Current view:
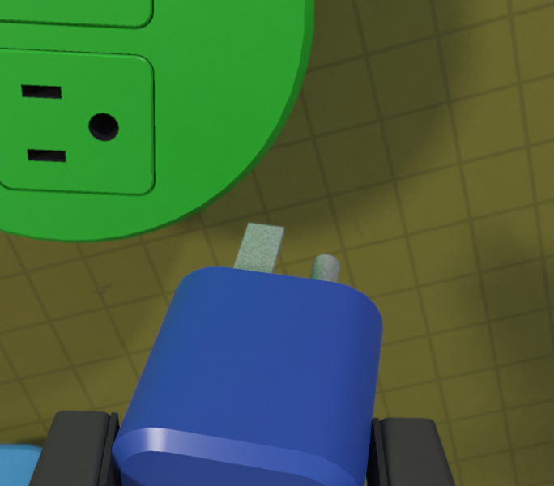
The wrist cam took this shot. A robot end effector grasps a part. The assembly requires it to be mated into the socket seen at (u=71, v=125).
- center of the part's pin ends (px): [294, 258]
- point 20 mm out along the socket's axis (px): [49, 172]
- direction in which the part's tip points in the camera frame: [0.20, -0.62, 0.76]
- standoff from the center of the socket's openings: 16.8 mm
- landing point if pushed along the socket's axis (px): [290, 213]
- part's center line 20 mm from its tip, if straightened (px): [299, 324]

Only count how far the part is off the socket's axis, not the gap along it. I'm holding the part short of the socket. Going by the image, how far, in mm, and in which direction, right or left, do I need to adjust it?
43.8 mm, left

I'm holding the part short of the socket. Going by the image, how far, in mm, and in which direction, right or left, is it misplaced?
43.8 mm, right

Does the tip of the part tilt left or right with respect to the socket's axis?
right

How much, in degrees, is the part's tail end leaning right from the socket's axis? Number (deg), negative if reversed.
-9

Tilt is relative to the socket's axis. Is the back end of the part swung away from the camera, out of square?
Yes

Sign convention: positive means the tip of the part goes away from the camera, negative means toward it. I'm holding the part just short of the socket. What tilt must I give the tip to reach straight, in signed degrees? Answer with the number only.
11

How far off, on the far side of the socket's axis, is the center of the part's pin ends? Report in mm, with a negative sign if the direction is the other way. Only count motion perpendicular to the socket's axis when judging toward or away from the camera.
10.5

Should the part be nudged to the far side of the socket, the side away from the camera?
No

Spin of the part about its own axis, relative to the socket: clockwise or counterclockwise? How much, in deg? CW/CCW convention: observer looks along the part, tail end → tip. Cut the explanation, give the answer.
2° counterclockwise

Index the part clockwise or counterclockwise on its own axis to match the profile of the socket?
clockwise
